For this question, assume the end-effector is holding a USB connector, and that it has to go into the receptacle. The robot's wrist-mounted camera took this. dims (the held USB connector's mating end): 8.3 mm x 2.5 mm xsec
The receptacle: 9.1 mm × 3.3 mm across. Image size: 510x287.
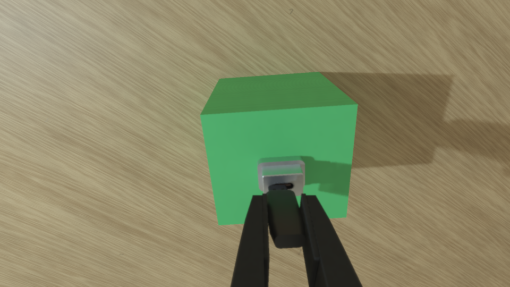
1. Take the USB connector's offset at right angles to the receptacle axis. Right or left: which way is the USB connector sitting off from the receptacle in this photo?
left
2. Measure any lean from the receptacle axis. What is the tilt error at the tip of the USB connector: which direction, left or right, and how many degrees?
Left, 3°
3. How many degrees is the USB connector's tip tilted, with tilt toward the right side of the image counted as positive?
-3°
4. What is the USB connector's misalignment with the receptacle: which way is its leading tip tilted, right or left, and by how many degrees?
Left, 3 degrees
